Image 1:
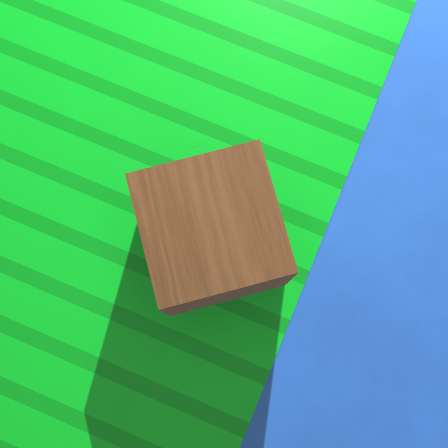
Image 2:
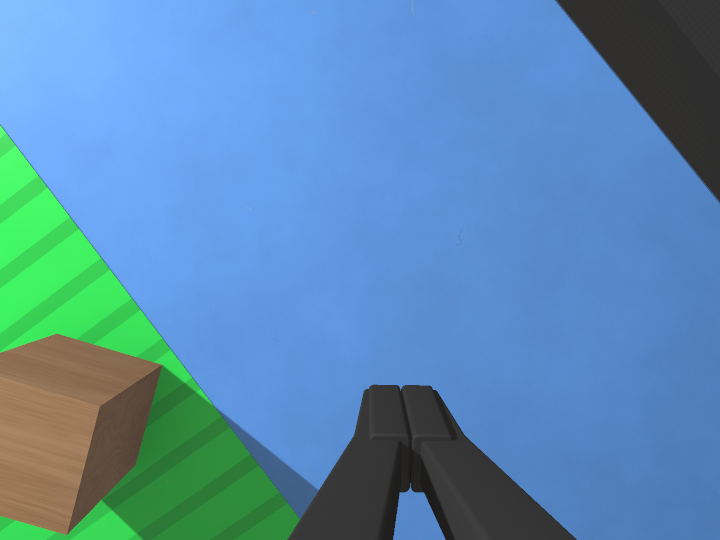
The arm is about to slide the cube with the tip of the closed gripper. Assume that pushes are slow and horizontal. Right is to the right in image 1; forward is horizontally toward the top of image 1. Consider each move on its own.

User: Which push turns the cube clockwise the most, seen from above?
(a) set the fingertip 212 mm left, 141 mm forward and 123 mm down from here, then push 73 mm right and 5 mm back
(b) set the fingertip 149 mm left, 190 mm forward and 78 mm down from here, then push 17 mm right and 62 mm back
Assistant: (a)
